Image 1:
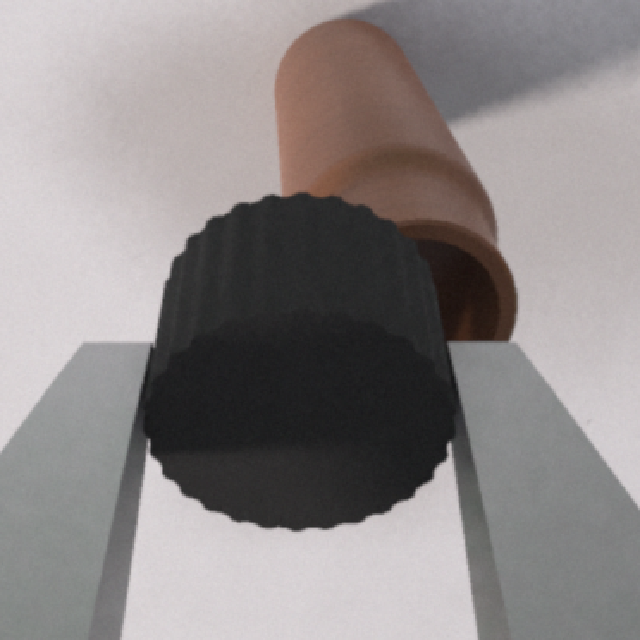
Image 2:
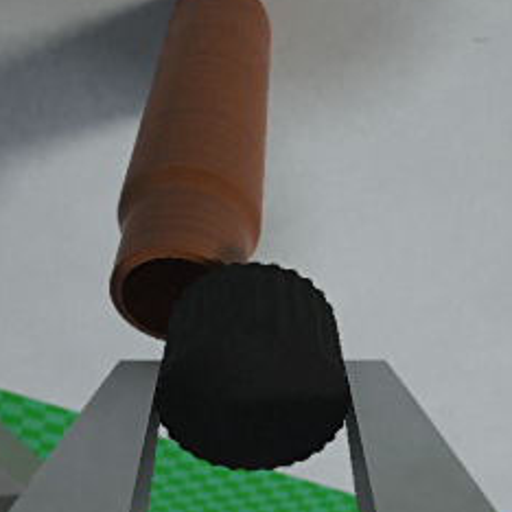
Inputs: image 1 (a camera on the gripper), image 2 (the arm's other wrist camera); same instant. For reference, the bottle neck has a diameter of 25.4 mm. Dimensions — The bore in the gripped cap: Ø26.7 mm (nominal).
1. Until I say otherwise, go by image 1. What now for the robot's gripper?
Tilt the gripped cap's rear end 5 deg right and 10 deg towards the camera, pivoting on its leading end. Shift the gripped cap 13.0 mm right and 6.7 mm away from the camera. Then push it straight on.
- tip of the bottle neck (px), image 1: (414, 319)
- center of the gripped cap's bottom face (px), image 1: (299, 310)
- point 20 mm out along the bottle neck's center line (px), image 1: (442, 407)
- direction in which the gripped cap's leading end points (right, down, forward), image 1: [0.00, -0.68, 0.73]
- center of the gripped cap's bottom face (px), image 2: (252, 335)
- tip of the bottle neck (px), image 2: (177, 300)
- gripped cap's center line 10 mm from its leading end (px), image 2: (252, 370)
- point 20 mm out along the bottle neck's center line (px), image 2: (163, 387)
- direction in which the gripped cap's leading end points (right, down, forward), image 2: [0.00, -0.68, 0.73]
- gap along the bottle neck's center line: 4.6 mm
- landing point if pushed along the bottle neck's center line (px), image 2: (253, 317)
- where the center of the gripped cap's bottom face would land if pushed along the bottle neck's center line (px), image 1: (298, 293)
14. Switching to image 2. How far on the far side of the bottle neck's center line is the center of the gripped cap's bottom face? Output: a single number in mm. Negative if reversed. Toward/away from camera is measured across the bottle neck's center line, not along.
2.0
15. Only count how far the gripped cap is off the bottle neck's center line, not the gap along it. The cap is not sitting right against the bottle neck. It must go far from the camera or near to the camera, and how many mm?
Near to the camera, by 2.0 mm.
